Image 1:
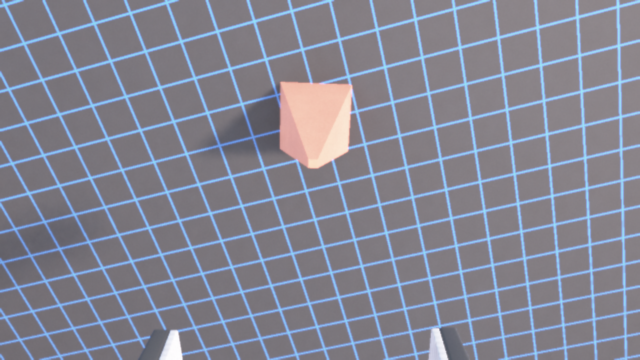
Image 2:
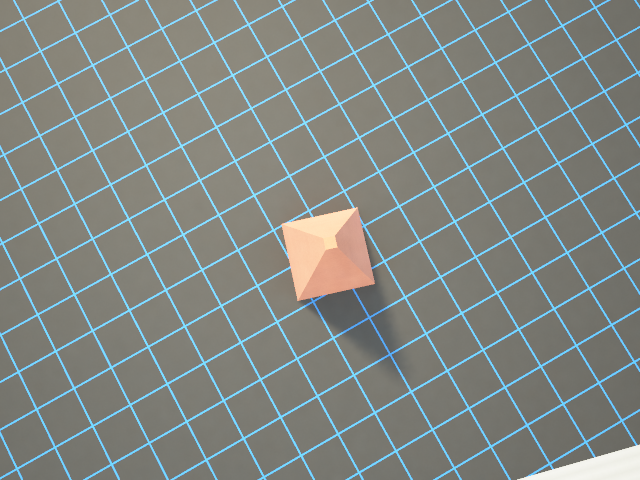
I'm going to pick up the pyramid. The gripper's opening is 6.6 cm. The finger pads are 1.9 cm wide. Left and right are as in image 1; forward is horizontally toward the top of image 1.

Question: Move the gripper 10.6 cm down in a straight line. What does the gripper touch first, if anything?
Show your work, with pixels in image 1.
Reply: Path of the gripper's tip: (305, 356) to (312, 185)
Height above the table: 17.1 cm to 6.5 cm
Nothing is in the way.
Answer: Nothing
